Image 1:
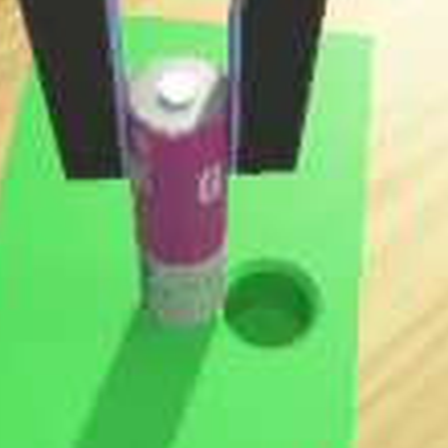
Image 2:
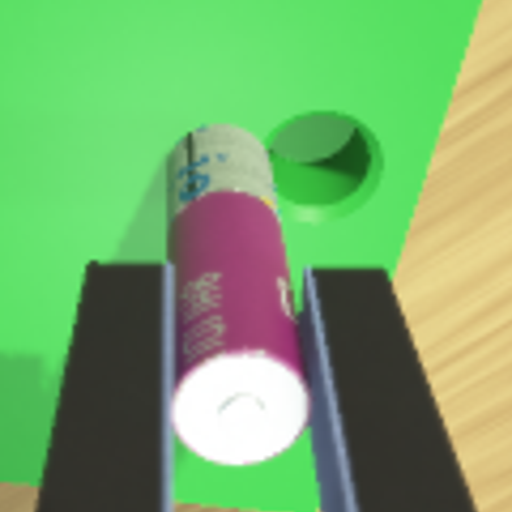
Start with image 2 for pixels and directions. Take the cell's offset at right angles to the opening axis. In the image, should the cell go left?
No
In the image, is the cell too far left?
Yes
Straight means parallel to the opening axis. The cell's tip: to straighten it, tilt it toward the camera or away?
Toward, by 2°.
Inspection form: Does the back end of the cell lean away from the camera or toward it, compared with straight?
The back end leans 2° toward the camera.
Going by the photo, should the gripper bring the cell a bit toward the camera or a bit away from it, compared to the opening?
A bit away from the camera, 4.2 mm.
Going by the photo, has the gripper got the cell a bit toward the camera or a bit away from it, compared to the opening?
A bit toward the camera, 4.2 mm.
